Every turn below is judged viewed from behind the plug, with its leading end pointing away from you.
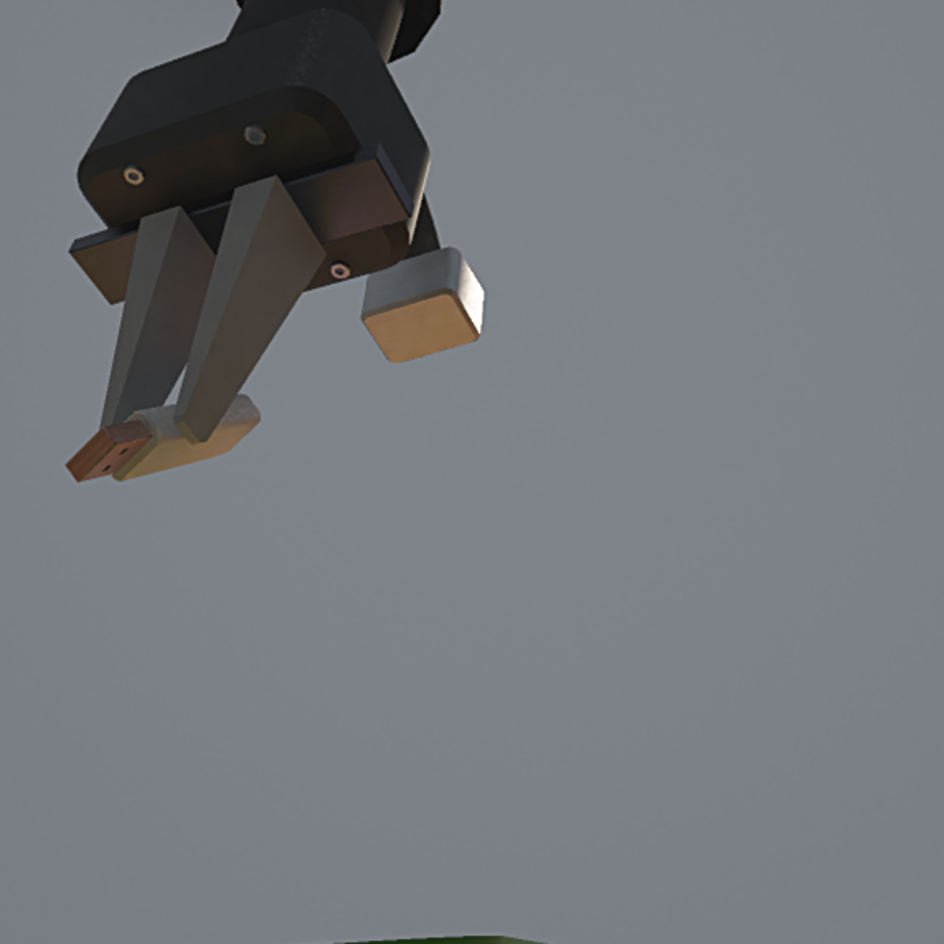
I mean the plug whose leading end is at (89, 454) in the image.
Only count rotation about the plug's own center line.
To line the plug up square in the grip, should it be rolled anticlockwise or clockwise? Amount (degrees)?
anticlockwise, 27°
